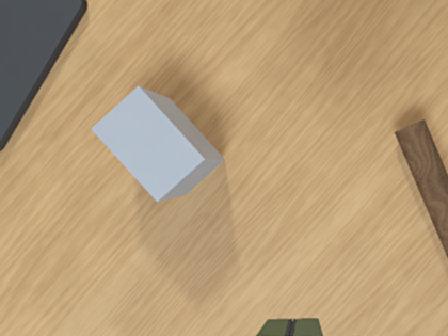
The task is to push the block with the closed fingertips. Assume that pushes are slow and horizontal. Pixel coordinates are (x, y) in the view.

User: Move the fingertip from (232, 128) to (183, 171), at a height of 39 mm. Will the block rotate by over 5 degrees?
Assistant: Yes
